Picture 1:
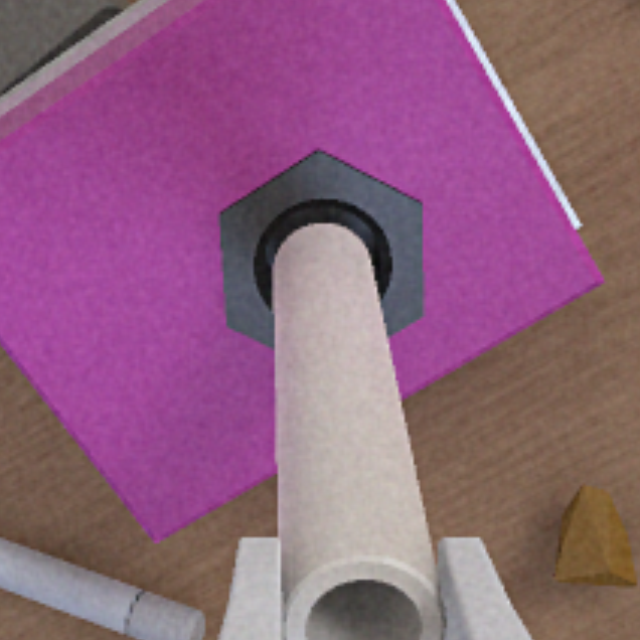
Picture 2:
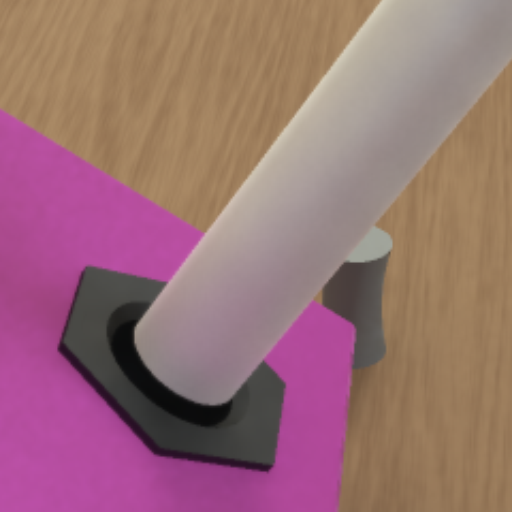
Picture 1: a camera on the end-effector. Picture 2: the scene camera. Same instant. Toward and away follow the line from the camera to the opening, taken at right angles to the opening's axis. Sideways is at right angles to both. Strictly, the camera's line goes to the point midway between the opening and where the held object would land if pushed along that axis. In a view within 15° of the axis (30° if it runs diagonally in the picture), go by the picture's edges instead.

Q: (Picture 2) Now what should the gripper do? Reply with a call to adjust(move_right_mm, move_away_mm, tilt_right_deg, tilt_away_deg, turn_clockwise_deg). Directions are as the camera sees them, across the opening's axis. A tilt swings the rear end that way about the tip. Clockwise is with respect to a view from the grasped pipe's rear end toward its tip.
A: adjust(-0.3, 0.2, 0, 0, 0)
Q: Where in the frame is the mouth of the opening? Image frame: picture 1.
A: (322, 266)
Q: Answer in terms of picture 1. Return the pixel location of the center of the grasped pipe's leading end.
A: (322, 271)
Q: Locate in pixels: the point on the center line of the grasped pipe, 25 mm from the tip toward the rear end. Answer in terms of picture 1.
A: (328, 320)
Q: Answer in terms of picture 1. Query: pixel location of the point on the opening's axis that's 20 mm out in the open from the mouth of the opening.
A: (326, 305)
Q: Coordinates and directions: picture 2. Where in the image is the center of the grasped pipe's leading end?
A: (185, 359)
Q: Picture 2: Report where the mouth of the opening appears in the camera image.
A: (179, 363)
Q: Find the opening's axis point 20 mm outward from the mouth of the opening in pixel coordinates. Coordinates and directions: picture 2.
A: (256, 266)
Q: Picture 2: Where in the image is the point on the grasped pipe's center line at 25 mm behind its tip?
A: (283, 235)
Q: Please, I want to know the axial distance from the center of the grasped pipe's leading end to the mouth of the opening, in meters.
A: 0.0013
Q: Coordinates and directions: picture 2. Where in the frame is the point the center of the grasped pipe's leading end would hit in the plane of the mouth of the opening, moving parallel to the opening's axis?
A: (180, 365)
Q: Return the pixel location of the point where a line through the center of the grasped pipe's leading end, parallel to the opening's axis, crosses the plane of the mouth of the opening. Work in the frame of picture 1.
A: (322, 269)
